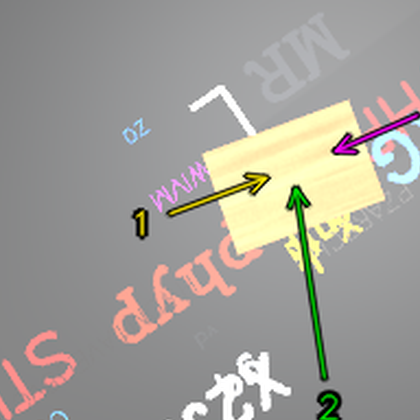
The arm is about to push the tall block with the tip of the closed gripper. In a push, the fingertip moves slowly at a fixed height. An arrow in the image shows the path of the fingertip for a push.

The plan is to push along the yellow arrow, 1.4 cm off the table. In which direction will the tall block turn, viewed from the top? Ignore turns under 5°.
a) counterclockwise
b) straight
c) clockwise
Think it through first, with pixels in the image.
The push goes from (169, 213) to (266, 177).
In the image, it goes mostly right.
The center of mass is at (293, 170).
The push's line passes through the center of mass.
Pushing right, through the center of mass, slides it with almost no turn.
Answer: b
